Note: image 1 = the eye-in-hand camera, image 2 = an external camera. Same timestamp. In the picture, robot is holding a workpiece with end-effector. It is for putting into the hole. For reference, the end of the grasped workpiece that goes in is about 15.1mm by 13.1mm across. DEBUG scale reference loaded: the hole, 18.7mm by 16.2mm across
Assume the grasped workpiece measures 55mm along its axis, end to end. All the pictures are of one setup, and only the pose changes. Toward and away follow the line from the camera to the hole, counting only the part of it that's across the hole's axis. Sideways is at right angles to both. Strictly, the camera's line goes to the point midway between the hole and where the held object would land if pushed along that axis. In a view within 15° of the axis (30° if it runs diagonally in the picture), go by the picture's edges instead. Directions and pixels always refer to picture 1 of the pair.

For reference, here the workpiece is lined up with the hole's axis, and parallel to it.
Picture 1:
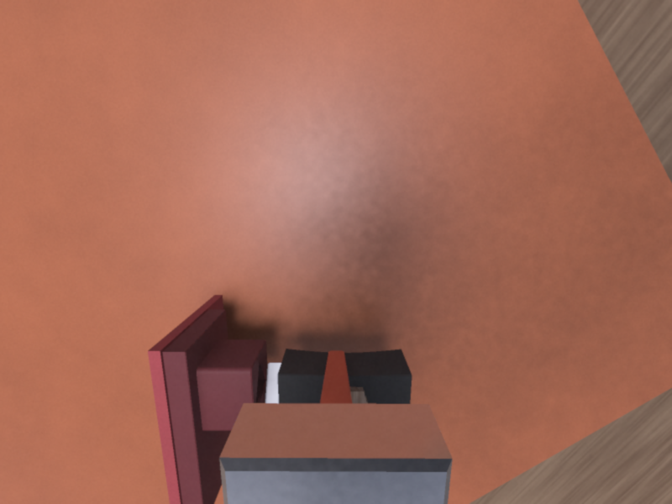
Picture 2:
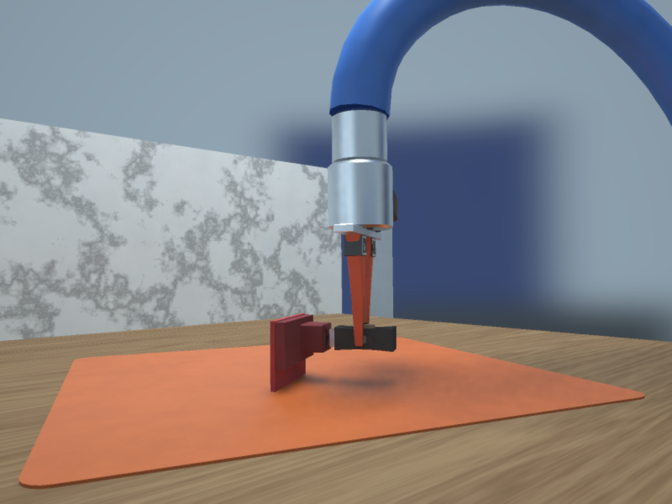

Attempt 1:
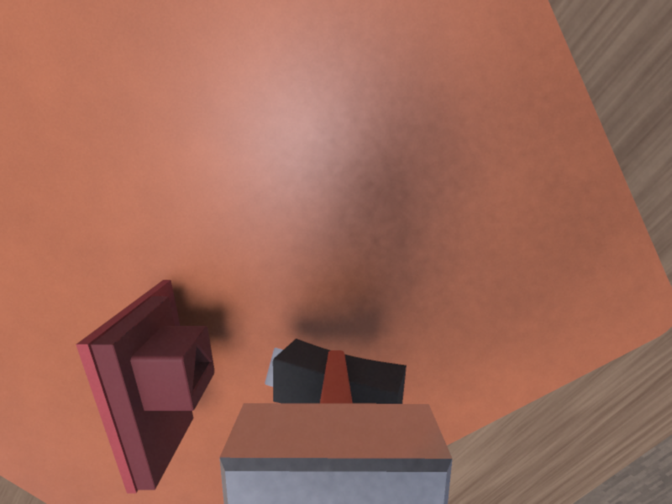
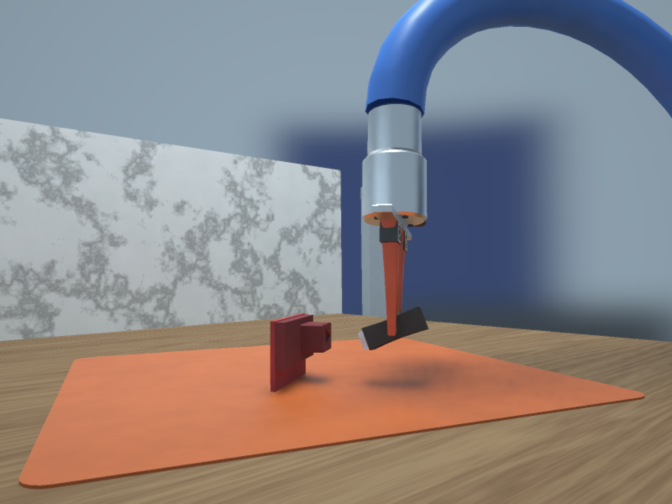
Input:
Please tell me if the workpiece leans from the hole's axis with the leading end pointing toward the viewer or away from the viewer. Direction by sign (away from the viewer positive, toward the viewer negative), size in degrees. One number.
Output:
17.3
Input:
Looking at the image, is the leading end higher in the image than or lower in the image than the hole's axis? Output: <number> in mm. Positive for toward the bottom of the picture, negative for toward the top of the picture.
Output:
-0.5
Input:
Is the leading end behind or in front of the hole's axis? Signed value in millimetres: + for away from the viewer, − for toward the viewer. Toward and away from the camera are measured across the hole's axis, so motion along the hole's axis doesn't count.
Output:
3.1
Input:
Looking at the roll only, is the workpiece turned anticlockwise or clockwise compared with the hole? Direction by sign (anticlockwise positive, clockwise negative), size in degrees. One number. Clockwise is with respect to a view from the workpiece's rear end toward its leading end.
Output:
-7.3
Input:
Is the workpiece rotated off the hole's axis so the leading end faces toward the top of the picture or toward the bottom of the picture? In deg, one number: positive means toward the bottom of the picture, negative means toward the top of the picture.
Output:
-13.2
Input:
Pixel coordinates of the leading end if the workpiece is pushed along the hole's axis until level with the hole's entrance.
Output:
[204, 365]
